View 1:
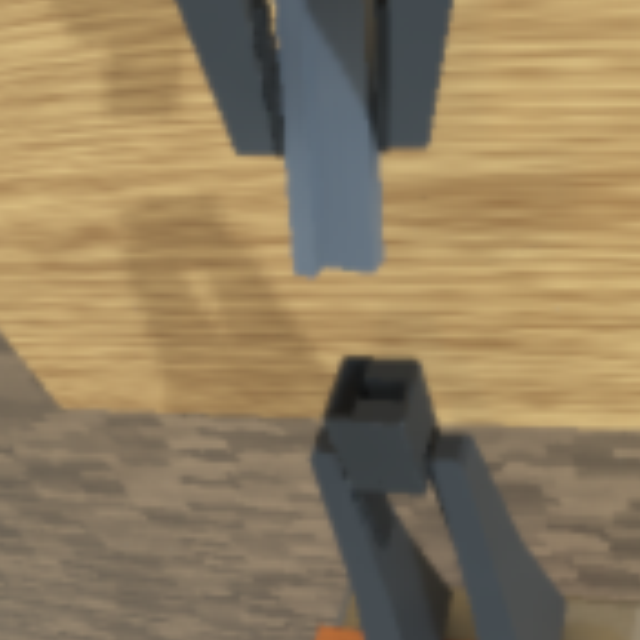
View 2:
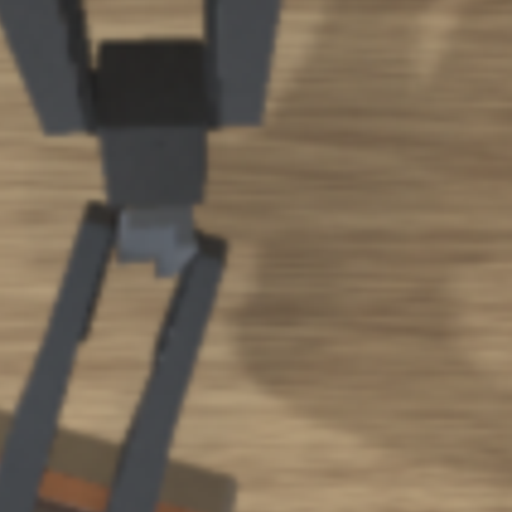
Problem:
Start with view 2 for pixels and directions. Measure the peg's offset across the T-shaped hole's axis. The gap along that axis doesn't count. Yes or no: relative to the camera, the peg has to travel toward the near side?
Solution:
Yes
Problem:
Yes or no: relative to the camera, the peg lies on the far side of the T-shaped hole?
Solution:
Yes
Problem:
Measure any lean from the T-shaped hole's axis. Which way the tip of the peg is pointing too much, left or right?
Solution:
It points too much to the right.
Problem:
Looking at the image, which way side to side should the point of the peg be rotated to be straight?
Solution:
Left
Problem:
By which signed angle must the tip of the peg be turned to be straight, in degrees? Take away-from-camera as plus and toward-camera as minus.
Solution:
+21°
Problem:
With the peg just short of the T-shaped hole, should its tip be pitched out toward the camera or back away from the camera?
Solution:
Back away from the camera
